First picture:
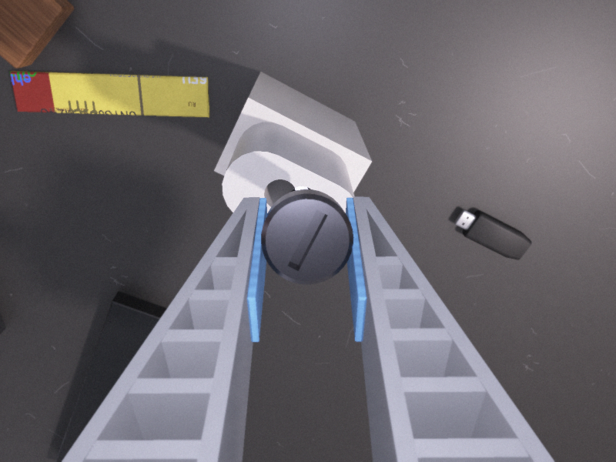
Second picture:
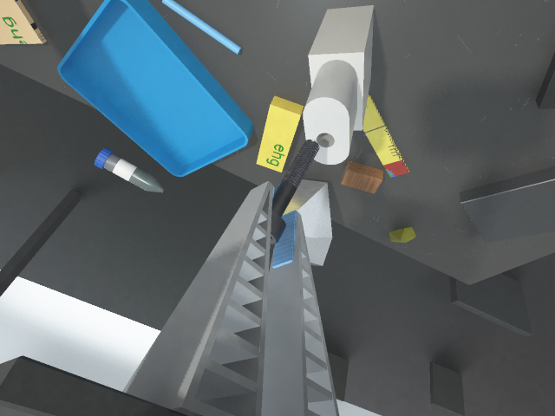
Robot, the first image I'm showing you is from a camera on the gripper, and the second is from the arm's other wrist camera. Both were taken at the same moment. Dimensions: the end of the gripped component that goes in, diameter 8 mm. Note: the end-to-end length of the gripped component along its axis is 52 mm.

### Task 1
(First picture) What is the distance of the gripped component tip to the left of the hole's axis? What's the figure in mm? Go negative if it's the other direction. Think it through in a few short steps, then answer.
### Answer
Tip at (302, 200), hole at (280, 194)
Gap along the axis ≈ 9.4 mm
Pushed straight in, it lands at (302, 188)
Its miss has a component of 21.3 px to the right
Scale that way ≈ 3.59 px/mm
Offset = 21.3 / 3.59 = 5.9 mm
So: -5.9
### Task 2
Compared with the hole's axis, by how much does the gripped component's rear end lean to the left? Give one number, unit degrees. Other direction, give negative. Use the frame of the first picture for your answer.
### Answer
0
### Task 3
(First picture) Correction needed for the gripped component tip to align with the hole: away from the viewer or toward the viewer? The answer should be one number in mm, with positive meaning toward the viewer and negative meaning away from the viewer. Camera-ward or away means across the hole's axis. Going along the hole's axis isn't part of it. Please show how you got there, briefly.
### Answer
The first picture: tip at (302, 200), hole at (280, 194)
The second picture: tip at (312, 145), hole at (325, 140)
Let g be the gap along the axis, d the offset away from the first picture's camera, and s the offset to the right in the first picture
s ≈ 5.9 mm
In the first picture it looks 1.0 mm out along the axis: 0.36 g + 0.93 d - 0.05 s = 1.0
In the second picture it looks 3.6 mm out along the axis: 0.64 g - 0.49 d - 0.59 s = 3.6
Solving: g = 9.4 mm, d = -2.2 mm
So: -2.2
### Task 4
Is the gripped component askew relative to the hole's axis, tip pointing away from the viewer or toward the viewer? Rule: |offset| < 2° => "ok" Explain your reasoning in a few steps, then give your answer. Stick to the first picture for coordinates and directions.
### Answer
If it were straight, the gripped component would be seen about 22° from end-on
It's seen about 7° from end-on
Its rear end leans 22 - 7 = 15° toward the viewer, so its tip points away from the viewer
So: away
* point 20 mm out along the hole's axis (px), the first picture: (277, 224)
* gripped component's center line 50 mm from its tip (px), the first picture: (307, 238)
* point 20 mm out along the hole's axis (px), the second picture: (318, 167)
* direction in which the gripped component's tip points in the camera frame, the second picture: [0.45, -0.78, 0.44]
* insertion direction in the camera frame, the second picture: [0.26, -0.76, 0.60]
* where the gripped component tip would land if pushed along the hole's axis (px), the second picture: (315, 133)
